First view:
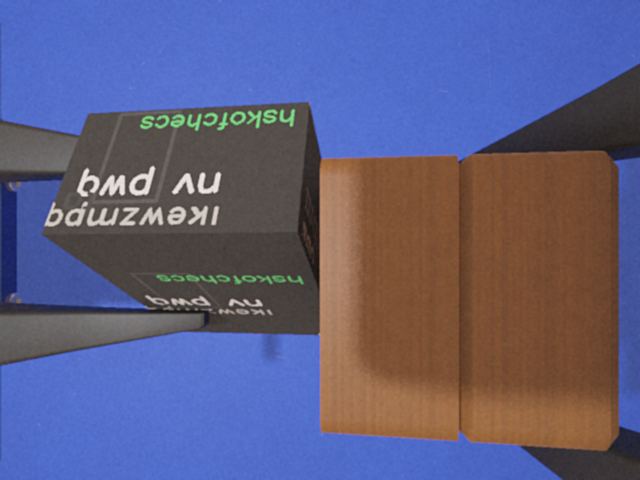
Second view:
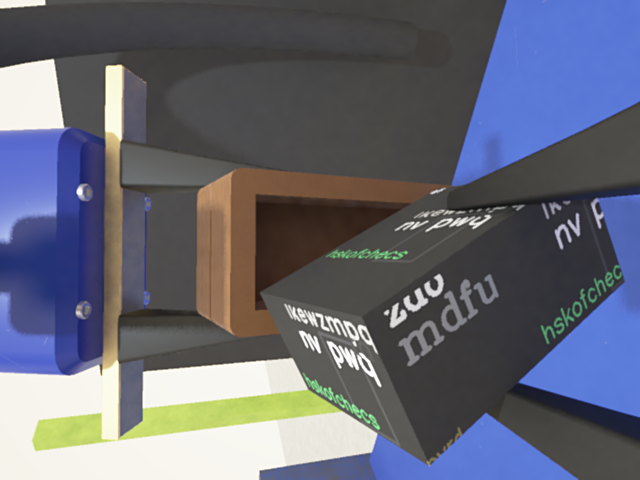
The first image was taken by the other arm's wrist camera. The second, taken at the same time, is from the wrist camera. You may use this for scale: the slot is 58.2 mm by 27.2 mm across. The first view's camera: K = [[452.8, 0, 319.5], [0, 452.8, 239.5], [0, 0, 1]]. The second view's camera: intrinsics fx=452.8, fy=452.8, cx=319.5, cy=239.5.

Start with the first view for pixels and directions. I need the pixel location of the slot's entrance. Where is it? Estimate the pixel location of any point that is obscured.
[344, 276]
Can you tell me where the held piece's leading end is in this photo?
[325, 241]
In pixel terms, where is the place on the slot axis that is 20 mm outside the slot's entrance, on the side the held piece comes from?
[253, 275]
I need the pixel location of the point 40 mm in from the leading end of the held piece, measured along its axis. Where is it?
[154, 242]
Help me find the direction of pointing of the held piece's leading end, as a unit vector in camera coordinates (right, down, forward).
[0.99, -0.01, -0.15]
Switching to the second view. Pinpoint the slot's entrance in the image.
[361, 252]
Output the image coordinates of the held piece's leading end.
[376, 281]
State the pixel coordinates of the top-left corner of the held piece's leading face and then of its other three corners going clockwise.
[259, 292], [434, 189], [467, 273], [307, 389]
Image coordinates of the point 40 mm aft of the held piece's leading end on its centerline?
[503, 294]
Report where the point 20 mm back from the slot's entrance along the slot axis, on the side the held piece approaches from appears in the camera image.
[409, 252]
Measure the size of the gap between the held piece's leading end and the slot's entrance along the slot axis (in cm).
0.42 cm
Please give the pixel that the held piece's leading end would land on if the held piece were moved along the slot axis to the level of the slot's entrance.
[367, 280]
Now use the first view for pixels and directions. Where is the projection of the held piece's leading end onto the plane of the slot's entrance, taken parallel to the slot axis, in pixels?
[345, 241]
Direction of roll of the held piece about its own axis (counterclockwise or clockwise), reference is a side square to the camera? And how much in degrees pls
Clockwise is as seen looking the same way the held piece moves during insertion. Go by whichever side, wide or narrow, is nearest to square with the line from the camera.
counterclockwise, 27 degrees
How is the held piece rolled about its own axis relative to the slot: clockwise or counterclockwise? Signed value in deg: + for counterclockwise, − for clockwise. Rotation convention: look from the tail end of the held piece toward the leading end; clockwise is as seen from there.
27
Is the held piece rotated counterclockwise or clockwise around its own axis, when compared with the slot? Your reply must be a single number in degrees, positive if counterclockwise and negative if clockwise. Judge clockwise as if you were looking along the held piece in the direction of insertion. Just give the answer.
27
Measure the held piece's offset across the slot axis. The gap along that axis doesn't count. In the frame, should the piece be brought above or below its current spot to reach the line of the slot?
Below
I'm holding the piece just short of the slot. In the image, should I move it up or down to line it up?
down
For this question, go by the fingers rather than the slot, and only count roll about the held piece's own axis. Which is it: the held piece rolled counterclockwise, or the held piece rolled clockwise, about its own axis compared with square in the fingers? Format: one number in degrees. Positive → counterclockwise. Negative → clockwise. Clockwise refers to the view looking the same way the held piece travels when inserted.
27
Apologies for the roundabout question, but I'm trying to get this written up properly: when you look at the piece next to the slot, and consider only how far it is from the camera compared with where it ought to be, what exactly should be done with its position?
Move it closer to the camera
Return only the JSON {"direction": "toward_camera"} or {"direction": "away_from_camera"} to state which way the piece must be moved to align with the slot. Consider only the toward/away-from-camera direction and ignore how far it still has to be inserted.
{"direction": "toward_camera"}
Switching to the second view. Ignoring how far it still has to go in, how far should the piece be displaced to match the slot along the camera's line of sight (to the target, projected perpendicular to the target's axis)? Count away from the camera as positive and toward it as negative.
-2.4 mm
